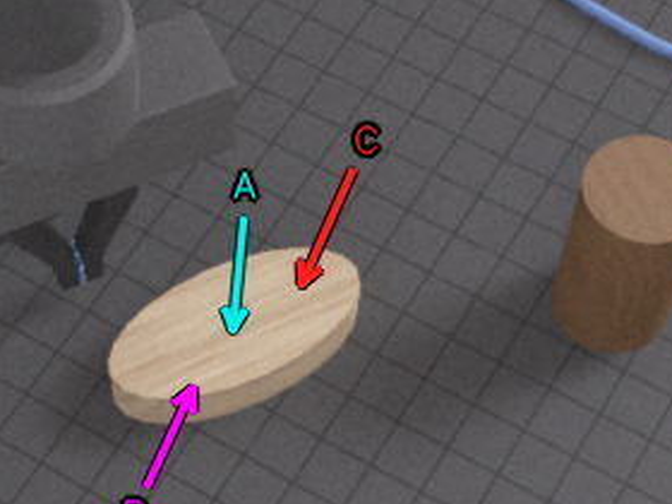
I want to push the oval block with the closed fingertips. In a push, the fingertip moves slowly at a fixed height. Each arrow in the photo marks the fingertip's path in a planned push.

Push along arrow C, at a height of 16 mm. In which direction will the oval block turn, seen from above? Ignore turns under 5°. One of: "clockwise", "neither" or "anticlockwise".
clockwise
